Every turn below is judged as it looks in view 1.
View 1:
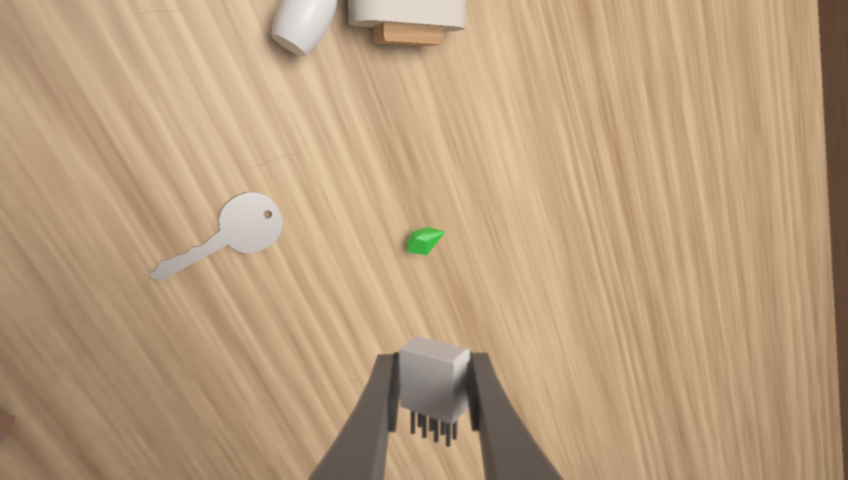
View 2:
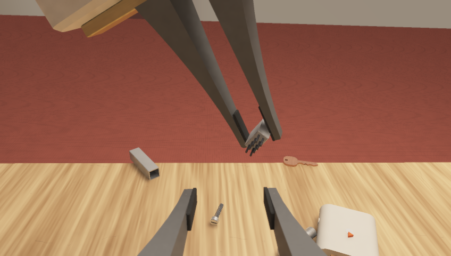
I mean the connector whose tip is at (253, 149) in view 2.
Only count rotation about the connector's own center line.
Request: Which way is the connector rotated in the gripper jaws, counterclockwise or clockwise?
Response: Clockwise
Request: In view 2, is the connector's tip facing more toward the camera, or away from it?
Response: Toward
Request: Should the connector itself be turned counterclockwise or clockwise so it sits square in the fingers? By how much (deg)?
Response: Counterclockwise, 30°
